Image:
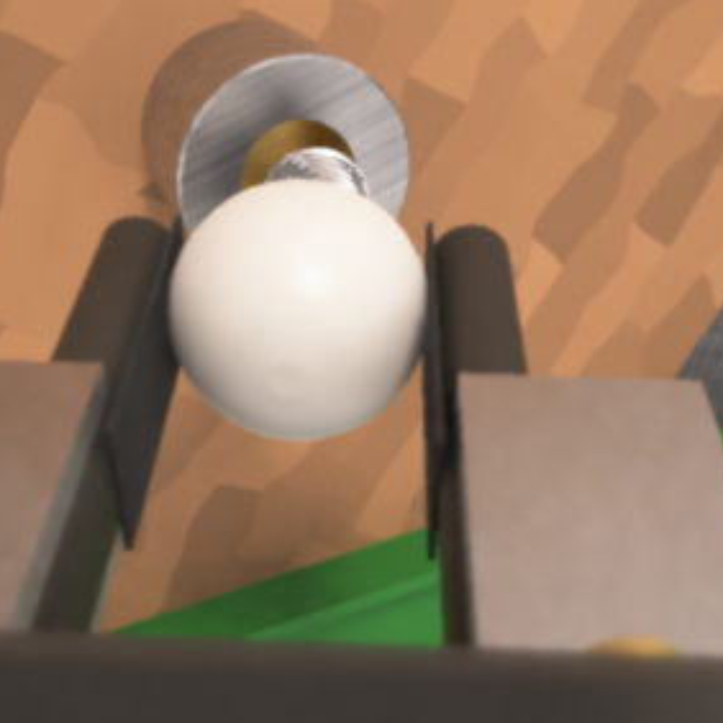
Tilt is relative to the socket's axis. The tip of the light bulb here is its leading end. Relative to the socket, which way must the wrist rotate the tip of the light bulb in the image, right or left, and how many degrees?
Left, 22 degrees
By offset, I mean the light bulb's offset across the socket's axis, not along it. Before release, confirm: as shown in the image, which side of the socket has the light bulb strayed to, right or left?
Right
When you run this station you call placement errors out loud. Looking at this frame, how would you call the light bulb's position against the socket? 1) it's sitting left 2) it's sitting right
2
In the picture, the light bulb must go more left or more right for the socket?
More left
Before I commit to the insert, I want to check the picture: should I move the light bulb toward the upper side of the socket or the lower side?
Move it toward the upper side in the picture.
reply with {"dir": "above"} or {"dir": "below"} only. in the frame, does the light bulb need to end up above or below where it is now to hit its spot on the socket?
{"dir": "above"}
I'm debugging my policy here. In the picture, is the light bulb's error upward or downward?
Downward
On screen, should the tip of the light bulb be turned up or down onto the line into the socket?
down
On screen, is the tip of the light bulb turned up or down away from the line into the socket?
up
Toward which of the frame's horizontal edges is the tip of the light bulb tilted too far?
Toward the top edge
